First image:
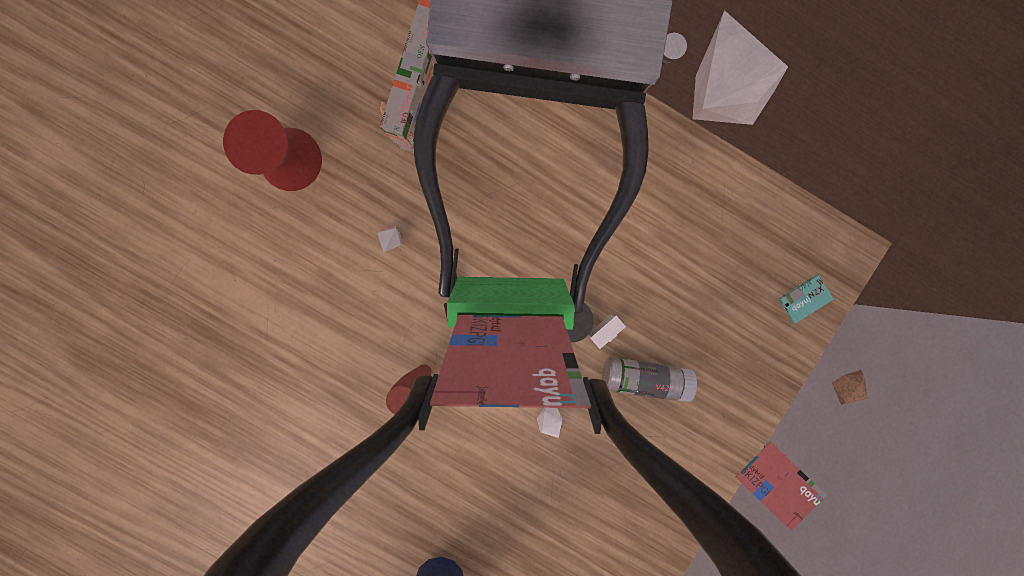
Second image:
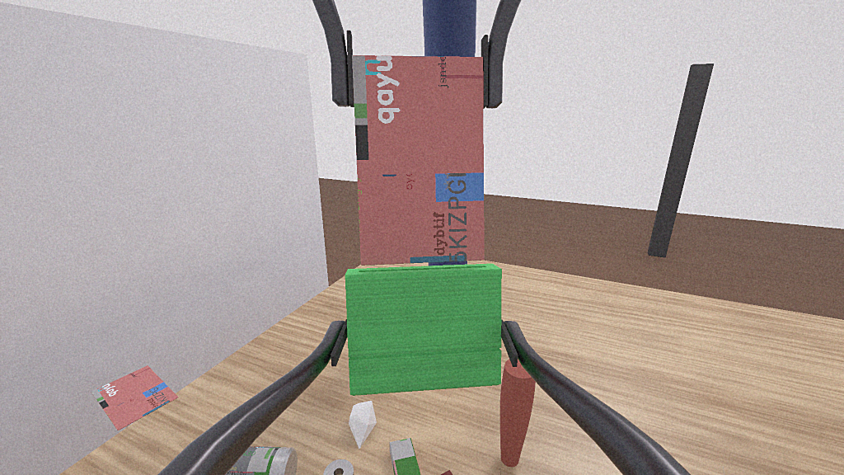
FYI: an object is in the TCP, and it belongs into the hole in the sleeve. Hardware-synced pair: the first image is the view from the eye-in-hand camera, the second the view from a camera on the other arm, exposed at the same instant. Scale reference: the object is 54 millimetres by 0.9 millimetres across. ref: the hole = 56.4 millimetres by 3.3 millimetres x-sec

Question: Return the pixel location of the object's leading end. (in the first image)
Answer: (510, 316)
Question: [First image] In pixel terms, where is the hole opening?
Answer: (510, 316)
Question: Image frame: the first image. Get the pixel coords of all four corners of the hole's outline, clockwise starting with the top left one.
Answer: (456, 312), (564, 314), (563, 320), (456, 318)
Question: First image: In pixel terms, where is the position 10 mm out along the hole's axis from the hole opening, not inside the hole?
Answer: (510, 323)
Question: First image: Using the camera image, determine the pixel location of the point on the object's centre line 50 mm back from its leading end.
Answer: (510, 358)
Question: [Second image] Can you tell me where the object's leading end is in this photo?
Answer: (423, 262)
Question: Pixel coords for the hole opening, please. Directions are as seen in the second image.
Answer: (423, 268)
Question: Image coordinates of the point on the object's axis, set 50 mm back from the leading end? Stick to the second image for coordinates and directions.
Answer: (420, 145)
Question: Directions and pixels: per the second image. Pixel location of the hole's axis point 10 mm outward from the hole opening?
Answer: (422, 246)
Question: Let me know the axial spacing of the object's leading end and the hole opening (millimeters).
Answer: 2.9 mm
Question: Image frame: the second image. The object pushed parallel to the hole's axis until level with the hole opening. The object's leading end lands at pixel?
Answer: (423, 269)
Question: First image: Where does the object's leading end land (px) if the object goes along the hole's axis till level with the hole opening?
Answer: (510, 314)
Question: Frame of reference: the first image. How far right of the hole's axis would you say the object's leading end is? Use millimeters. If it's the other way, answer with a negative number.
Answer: 0.0
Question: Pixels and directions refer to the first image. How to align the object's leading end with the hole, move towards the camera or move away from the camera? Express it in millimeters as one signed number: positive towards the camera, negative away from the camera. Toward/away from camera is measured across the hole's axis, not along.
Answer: -1.0
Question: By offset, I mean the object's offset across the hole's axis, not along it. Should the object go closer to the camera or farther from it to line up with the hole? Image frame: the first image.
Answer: Farther
